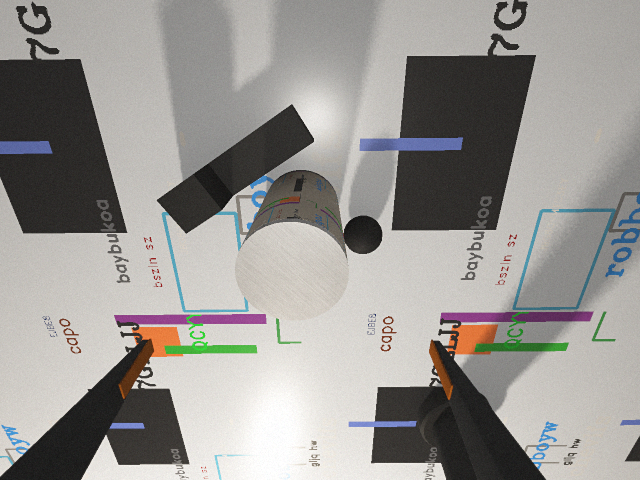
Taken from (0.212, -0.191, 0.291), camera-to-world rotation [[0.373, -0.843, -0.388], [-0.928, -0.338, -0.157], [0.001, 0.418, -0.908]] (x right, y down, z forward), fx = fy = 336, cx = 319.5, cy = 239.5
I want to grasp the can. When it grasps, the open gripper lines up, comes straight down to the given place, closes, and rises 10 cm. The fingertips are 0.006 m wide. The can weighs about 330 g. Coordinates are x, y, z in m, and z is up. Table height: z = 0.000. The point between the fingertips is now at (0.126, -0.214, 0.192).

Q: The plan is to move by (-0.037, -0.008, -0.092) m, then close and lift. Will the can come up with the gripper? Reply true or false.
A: false

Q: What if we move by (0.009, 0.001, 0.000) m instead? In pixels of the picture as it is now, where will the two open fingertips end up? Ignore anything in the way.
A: (155, 325) and (440, 326)

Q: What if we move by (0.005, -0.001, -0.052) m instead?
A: (202, 266) and (405, 267)

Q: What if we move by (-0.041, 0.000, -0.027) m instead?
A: (162, 366) and (372, 367)

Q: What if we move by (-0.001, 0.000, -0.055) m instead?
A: (200, 271) and (397, 272)

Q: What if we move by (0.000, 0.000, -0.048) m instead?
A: (195, 277) and (401, 278)

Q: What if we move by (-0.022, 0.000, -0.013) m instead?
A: (157, 361) and (395, 362)

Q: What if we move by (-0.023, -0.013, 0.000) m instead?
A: (176, 394) and (431, 394)
